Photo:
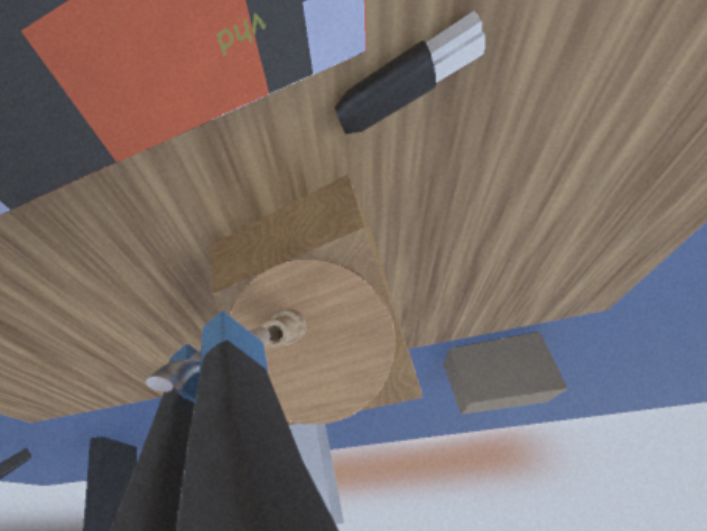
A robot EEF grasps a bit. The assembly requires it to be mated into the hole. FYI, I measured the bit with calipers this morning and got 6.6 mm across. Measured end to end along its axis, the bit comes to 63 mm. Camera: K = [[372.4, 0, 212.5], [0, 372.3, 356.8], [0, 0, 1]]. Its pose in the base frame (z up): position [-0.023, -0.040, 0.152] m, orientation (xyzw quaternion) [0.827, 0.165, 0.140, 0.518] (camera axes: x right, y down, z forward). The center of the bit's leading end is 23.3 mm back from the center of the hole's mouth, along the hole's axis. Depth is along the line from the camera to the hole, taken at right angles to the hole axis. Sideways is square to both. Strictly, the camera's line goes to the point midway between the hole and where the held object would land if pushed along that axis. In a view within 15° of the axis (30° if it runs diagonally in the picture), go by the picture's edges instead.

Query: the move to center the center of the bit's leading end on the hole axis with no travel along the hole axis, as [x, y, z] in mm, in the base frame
[-1.0, -3.6, 1.7]
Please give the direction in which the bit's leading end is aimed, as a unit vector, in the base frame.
[0.72, -0.44, -0.53]
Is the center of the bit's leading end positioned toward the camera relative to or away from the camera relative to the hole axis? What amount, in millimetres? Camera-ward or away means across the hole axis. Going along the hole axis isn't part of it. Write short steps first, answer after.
Leading end at x=261, y=335, hole at x=273, y=333
Gap along the axis ≈ 23.3 mm
Pushed straight in, it lands at x=280, y=326
Its miss has a component of 9.1 px toward the camera
Scale that way ≈ 2.37 px/mm
Offset = 9.1 / 2.37 = 3.8 mm
Answer: Toward, 3.8 mm
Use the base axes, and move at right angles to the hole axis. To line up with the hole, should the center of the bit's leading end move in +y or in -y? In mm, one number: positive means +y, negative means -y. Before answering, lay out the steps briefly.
Move down in the image ≈ 1.6 mm, along [0.51, -0.17, 0.84]
Move away from the camera ≈ 3.8 mm, along [-0.46, -0.88, 0.10]
y: 1.6 × -0.17 + 3.8 × -0.88 = -3.6 mm
Answer: -3.6
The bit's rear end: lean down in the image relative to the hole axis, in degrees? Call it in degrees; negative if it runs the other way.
0
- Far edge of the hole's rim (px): x=266, y=337
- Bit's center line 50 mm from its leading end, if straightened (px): x=191, y=368
